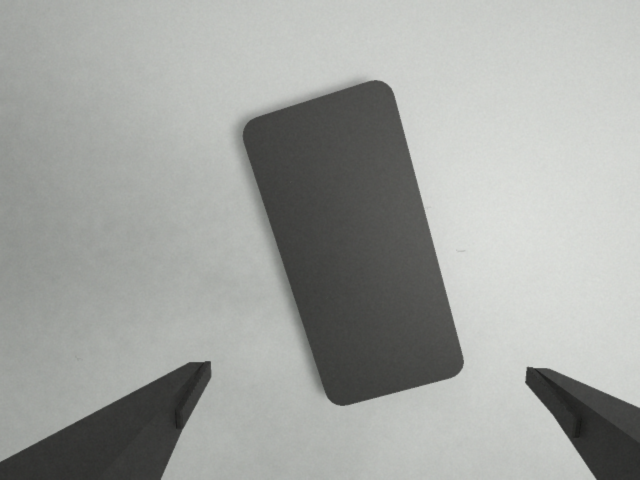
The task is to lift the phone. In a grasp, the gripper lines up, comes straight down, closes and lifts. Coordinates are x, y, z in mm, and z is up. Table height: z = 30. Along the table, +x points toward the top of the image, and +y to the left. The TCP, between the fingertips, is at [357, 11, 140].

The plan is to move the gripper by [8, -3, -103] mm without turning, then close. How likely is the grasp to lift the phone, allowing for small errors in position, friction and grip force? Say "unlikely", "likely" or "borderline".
borderline

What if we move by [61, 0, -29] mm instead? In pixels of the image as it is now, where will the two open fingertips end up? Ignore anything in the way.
[227, 133] and [501, 135]

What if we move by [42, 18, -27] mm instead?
[168, 197] and [437, 200]
